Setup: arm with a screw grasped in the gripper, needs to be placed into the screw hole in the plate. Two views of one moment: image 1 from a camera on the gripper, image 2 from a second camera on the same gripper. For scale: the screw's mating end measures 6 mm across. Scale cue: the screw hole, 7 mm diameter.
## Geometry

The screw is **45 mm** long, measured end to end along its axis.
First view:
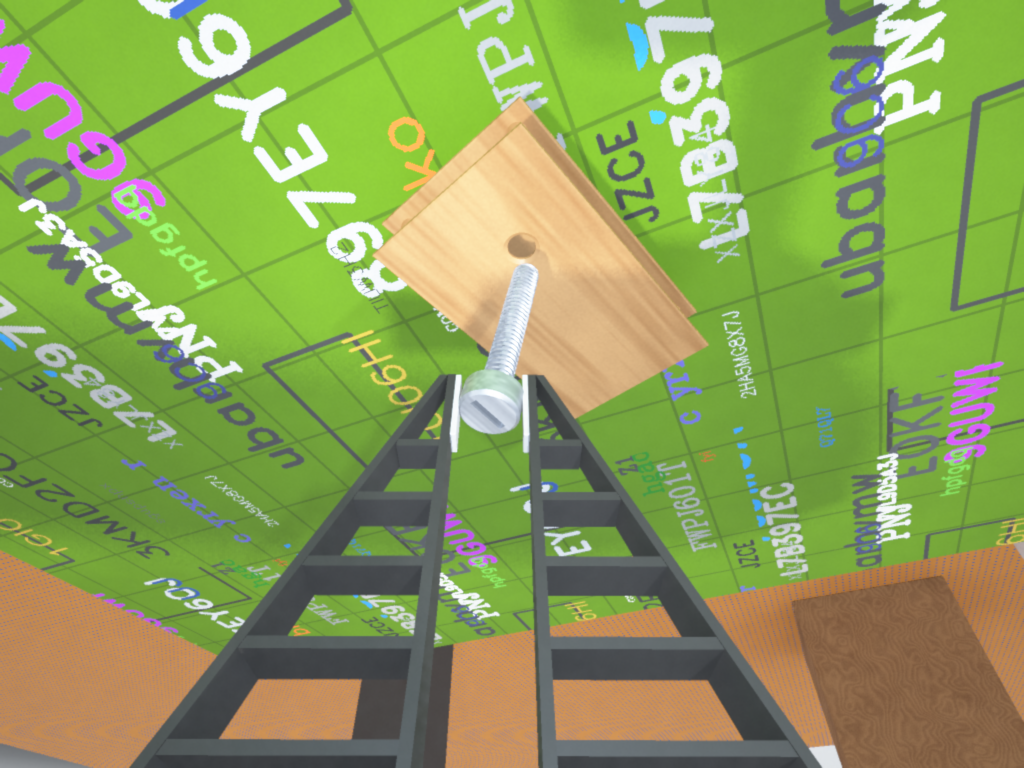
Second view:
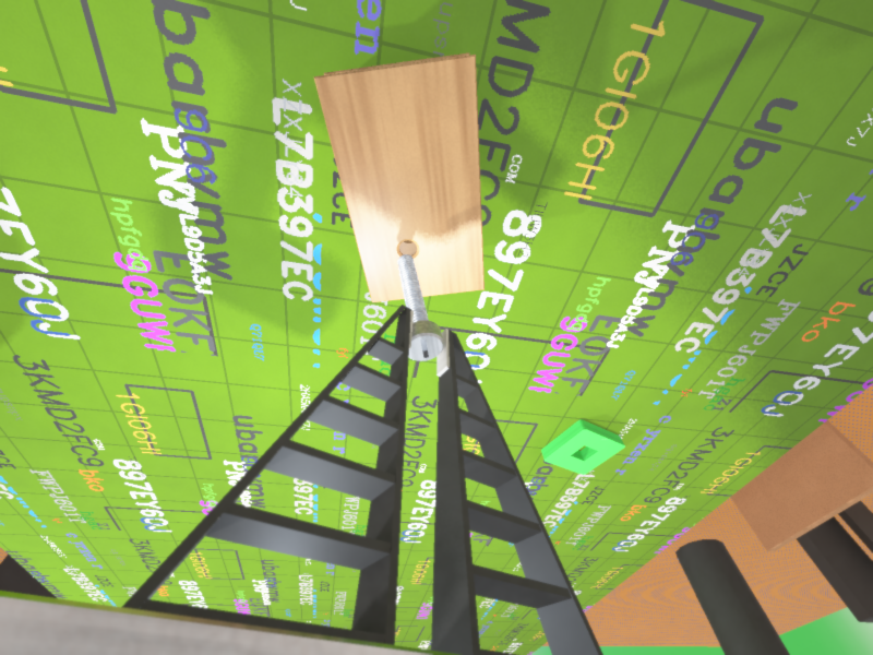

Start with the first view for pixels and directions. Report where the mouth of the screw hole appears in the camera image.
(521, 248)

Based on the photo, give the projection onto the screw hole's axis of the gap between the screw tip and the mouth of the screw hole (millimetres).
10 mm

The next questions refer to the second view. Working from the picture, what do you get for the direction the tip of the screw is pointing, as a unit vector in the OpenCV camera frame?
[-0.18, -0.68, 0.71]

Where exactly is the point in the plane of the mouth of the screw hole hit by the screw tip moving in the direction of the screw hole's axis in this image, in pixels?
(406, 248)

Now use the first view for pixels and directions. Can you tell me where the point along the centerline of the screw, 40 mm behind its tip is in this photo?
(493, 395)

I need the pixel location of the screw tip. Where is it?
(526, 273)

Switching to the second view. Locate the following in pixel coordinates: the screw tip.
(405, 260)

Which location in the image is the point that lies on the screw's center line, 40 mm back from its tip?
(422, 336)

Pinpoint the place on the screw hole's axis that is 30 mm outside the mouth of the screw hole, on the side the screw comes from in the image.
(406, 290)

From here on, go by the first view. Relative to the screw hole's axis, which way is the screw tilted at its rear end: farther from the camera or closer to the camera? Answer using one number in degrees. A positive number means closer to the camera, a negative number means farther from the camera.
+1

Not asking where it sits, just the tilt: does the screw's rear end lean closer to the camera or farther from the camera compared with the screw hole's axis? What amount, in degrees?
closer, 1°

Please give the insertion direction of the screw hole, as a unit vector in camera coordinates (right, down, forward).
[0.00, -0.71, 0.70]

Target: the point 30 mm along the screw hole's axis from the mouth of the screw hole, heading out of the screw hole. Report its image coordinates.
(523, 327)

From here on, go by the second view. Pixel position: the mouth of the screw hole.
(408, 249)

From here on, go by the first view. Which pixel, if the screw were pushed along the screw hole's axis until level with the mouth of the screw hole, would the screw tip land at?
(525, 249)

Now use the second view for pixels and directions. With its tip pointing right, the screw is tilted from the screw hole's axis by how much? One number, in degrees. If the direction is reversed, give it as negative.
-8

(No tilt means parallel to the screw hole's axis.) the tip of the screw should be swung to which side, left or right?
right
